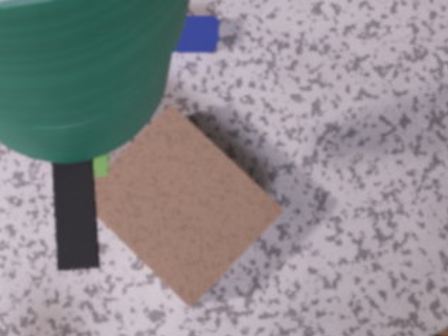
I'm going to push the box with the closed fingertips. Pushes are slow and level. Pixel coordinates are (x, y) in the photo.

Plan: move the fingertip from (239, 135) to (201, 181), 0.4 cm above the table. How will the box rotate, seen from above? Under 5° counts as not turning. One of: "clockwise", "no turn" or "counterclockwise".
no turn
